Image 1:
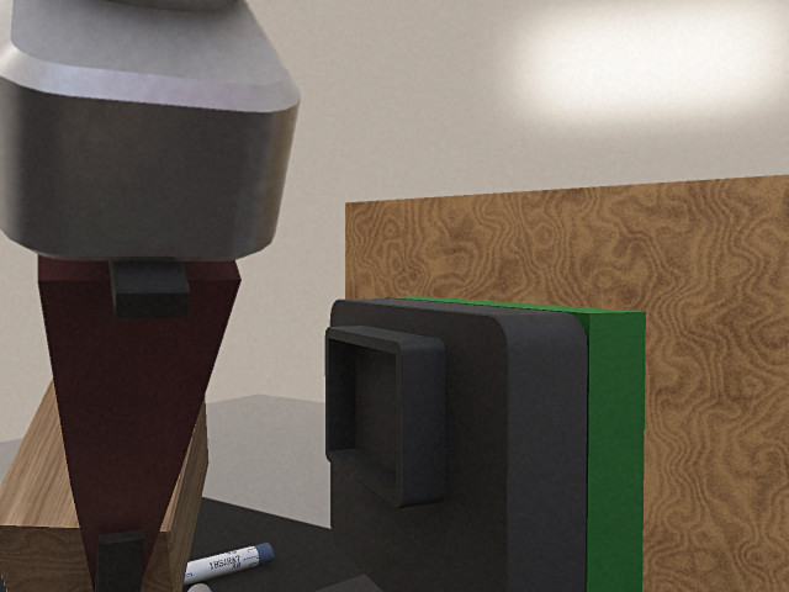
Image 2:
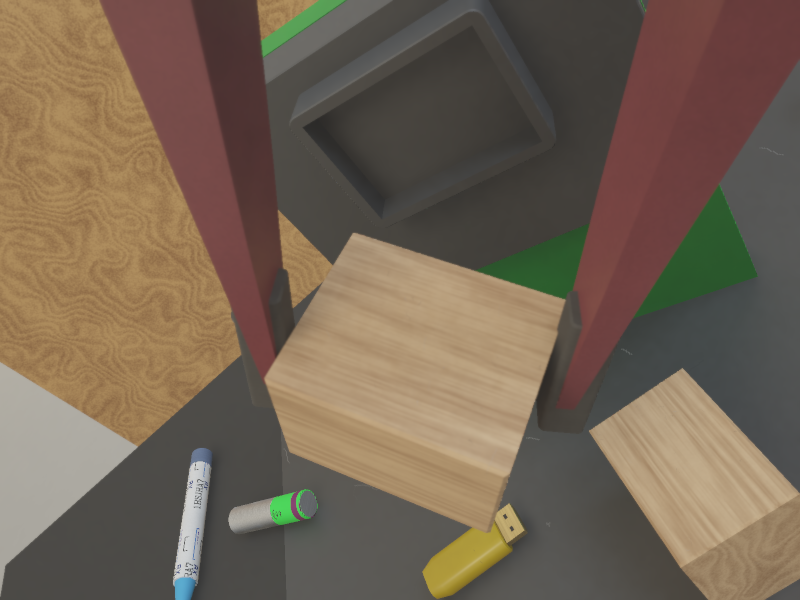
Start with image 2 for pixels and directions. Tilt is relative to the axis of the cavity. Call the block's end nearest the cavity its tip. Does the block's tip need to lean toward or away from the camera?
It needs to lean away from the camera.
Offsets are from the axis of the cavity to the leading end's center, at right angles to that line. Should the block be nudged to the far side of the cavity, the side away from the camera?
No
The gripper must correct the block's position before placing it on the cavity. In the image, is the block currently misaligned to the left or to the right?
To the right
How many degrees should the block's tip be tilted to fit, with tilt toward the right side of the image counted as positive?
-18°
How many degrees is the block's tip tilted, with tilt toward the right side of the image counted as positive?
18°
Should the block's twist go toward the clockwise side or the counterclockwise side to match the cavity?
counterclockwise
